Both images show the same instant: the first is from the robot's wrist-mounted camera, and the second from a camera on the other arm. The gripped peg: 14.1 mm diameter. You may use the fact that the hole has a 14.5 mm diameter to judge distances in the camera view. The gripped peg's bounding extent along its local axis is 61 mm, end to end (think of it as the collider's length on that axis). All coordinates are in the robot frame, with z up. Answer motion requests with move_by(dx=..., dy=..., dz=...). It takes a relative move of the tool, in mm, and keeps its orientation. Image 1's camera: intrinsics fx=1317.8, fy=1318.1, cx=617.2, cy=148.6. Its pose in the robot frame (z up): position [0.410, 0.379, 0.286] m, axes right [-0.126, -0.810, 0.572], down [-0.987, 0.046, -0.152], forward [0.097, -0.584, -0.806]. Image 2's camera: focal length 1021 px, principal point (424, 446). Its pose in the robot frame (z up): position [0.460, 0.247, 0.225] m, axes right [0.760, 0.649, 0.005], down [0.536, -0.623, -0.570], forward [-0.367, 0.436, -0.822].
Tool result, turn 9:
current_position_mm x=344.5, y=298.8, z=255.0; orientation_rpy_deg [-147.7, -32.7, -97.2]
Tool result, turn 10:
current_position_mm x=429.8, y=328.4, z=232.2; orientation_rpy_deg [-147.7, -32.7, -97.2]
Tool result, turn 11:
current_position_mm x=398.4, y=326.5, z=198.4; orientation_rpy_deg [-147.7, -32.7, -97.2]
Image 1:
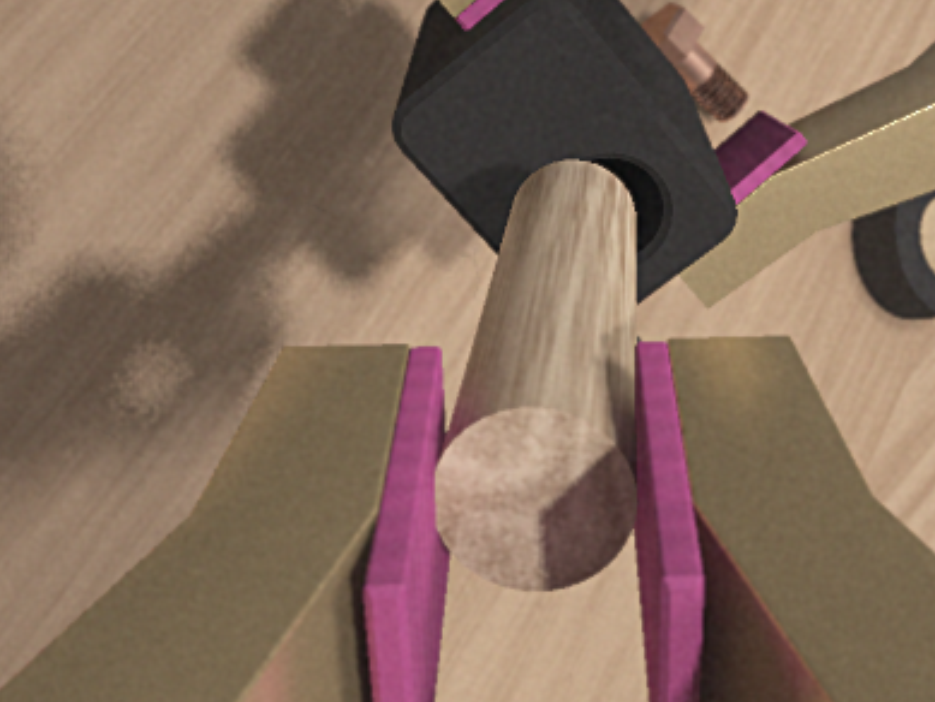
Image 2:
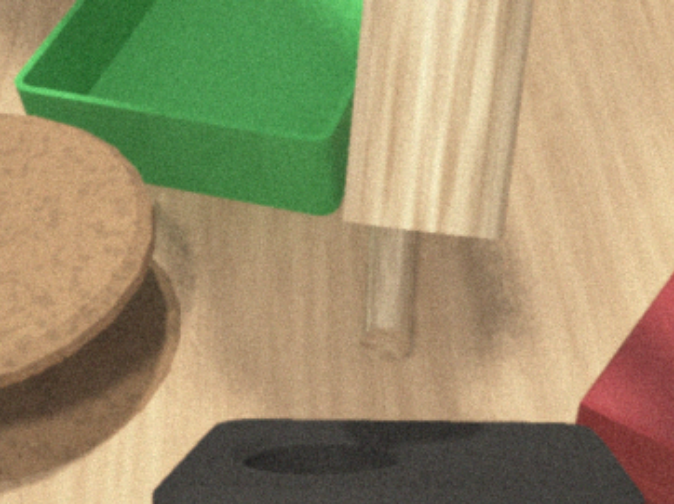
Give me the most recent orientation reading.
[-147.7, -32.7, -97.2]
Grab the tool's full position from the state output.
x=398.4, y=326.5, z=198.4
